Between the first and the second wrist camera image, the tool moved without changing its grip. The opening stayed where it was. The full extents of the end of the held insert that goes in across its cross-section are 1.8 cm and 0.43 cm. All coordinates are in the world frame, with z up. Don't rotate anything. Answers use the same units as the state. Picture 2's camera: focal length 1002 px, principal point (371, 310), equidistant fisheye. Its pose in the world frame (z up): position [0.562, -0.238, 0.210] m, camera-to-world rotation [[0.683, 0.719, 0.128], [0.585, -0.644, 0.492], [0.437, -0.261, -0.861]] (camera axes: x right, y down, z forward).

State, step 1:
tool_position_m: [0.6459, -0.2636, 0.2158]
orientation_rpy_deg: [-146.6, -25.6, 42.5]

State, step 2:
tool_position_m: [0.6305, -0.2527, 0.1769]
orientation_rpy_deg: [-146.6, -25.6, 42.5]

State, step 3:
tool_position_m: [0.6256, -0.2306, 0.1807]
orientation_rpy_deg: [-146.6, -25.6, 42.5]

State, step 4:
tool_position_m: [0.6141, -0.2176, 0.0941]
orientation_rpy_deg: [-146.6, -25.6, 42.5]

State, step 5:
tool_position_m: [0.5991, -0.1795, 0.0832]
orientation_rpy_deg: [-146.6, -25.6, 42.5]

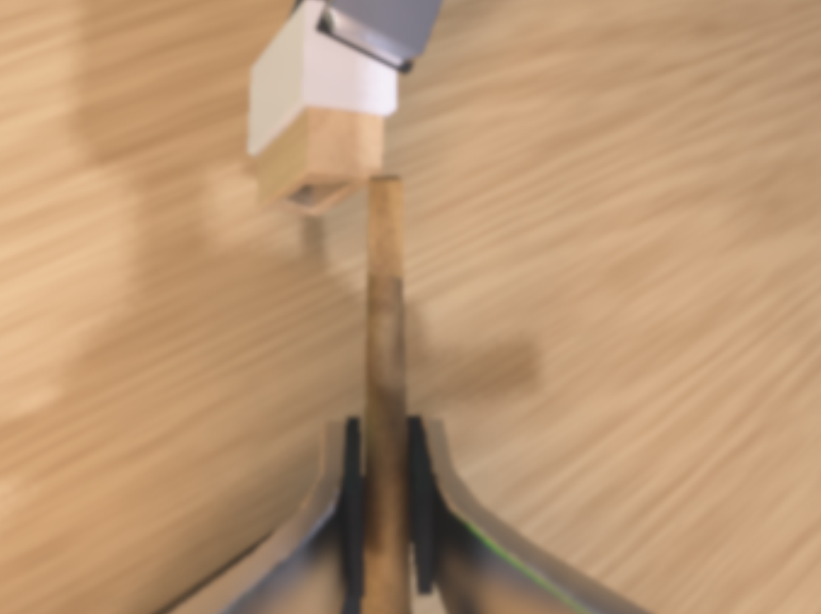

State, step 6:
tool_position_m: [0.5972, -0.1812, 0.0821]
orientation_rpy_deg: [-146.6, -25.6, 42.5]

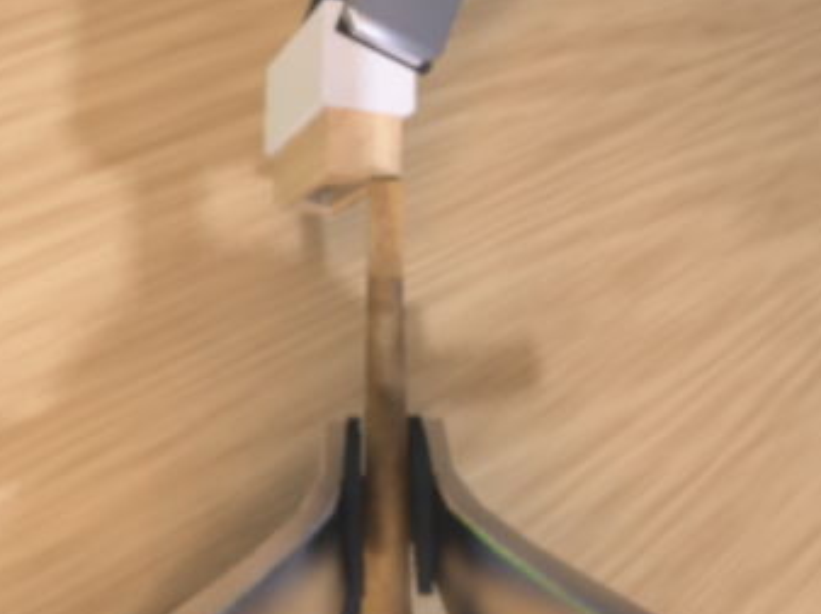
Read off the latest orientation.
[-146.6, -25.6, 42.5]
